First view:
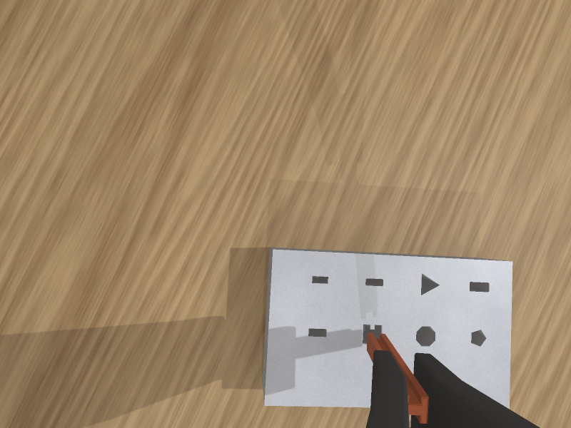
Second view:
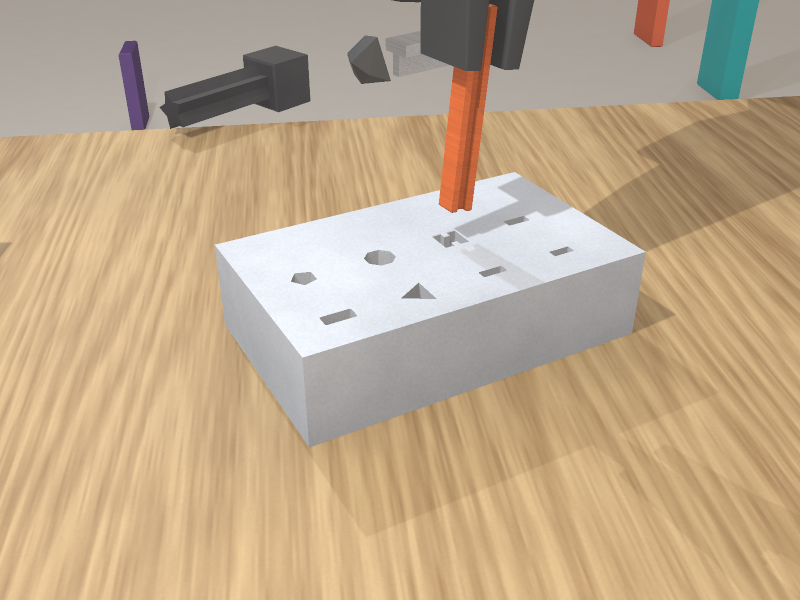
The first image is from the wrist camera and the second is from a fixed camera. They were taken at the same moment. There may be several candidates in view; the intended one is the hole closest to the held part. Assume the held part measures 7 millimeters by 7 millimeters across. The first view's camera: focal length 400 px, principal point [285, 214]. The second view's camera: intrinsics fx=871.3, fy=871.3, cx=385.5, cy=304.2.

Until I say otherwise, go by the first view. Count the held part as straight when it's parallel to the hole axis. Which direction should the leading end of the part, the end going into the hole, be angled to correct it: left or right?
left
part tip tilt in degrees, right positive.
7
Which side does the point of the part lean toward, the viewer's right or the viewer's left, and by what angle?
The viewer's right, 7°
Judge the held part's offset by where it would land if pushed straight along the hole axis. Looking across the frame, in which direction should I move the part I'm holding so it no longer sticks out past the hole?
To the right.
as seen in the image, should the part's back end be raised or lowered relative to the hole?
it should be raised.
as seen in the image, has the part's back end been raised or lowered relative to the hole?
it's been lowered.
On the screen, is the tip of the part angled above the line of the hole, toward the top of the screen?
Yes
